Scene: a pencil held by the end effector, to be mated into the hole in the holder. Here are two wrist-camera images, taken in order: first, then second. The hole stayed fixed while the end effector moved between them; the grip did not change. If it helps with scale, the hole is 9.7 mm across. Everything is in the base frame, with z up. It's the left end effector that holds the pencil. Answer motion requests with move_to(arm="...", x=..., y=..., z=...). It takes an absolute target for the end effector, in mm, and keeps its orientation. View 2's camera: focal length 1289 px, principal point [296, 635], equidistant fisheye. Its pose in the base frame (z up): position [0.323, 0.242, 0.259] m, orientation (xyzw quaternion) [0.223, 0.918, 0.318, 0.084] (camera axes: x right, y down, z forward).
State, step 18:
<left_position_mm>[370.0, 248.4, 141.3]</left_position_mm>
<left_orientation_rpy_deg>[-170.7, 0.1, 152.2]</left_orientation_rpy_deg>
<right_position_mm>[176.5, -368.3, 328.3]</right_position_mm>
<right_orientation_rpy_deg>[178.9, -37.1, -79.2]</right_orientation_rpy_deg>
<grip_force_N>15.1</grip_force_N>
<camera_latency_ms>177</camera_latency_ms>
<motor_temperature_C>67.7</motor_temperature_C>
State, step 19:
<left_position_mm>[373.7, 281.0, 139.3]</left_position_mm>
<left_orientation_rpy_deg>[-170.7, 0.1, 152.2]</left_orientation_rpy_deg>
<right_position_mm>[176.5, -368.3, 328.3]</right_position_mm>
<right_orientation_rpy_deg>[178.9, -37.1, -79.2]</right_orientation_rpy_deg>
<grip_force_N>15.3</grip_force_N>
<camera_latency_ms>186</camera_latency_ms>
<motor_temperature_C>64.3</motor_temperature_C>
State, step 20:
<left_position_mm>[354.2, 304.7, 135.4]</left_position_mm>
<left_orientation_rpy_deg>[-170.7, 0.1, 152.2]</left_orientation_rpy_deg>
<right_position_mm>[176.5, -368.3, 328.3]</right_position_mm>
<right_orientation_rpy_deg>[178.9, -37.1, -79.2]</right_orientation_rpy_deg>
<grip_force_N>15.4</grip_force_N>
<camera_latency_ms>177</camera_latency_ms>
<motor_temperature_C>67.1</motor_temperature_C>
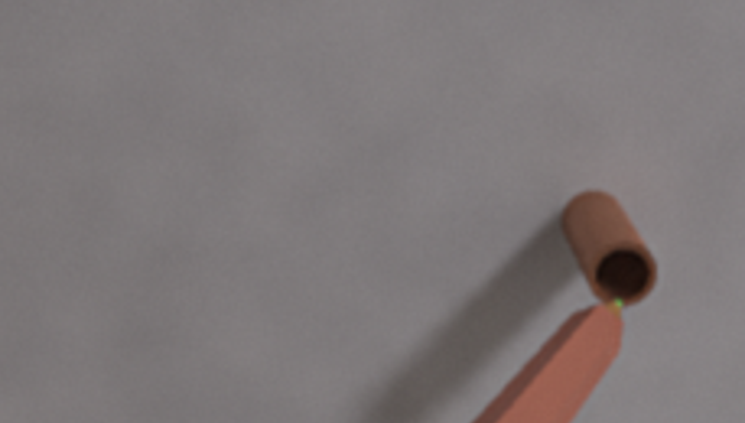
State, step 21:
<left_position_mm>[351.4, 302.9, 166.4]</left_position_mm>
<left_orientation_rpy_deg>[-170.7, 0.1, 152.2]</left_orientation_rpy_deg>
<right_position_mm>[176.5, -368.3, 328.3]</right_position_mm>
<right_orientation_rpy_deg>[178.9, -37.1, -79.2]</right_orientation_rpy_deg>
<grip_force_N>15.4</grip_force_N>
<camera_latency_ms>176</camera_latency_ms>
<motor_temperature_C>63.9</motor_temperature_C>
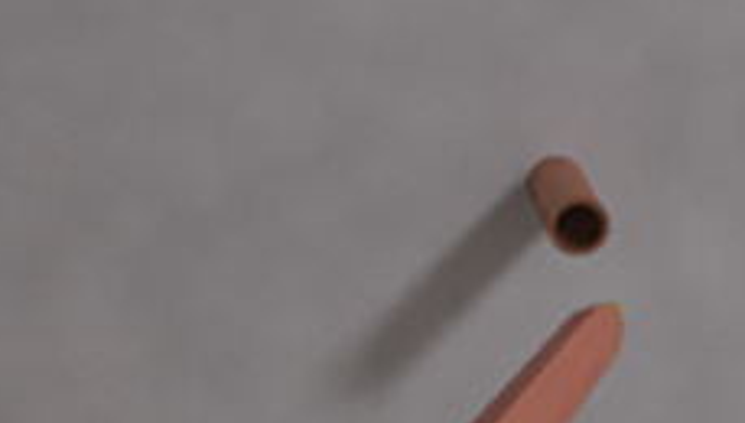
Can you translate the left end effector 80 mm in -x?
move_to(arm="left", x=271.4, y=302.9, z=166.4)
